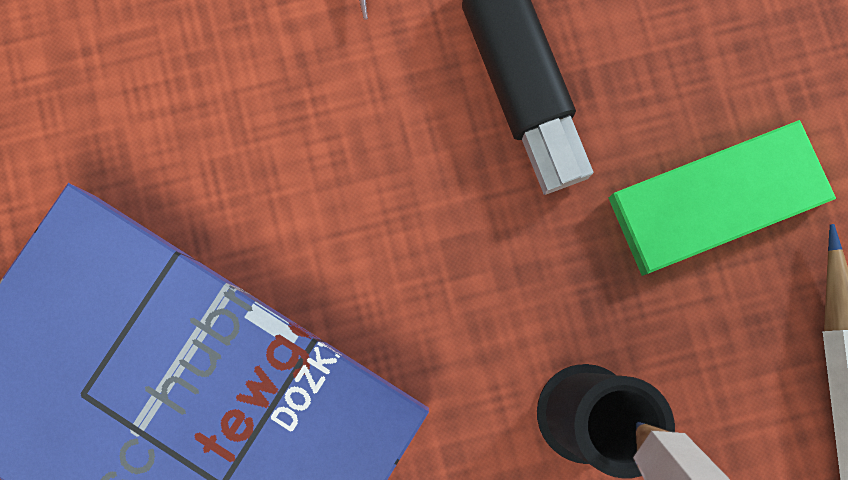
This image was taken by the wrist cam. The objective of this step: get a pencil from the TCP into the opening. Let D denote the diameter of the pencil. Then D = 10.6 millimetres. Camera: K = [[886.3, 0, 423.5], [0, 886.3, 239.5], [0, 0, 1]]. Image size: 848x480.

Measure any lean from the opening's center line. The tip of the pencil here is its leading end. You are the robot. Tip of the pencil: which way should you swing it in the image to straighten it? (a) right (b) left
b
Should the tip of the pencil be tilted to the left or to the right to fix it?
The tip should be tilted to the left.
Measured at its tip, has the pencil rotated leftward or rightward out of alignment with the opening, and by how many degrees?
Rightward, 3°
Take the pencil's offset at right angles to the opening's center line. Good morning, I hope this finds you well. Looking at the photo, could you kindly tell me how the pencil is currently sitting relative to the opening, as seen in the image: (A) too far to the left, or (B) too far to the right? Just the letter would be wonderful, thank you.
B
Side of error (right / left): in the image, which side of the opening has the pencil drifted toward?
Right
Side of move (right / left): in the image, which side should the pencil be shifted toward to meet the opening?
Left
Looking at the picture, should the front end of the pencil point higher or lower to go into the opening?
lower
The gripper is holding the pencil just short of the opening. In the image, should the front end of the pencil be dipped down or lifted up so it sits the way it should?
down
